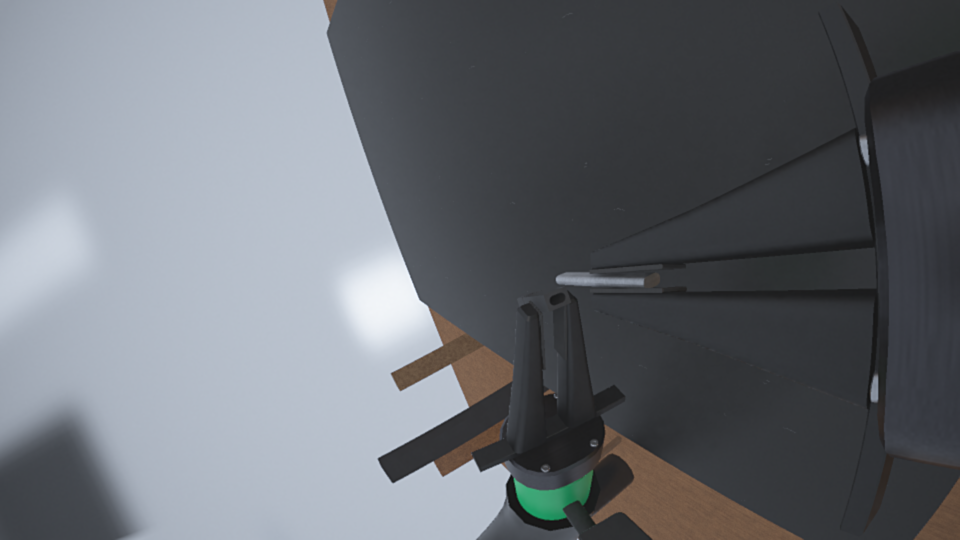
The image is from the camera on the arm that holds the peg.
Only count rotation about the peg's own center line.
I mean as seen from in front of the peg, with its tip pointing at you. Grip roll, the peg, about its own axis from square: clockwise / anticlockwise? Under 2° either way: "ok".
Clockwise
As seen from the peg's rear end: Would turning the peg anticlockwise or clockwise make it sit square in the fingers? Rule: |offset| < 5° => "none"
Clockwise
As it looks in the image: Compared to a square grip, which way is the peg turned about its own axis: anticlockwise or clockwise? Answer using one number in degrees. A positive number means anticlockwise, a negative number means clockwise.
17
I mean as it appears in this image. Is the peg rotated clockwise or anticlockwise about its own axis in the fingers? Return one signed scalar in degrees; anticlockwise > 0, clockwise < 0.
17
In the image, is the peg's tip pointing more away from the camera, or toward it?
Away
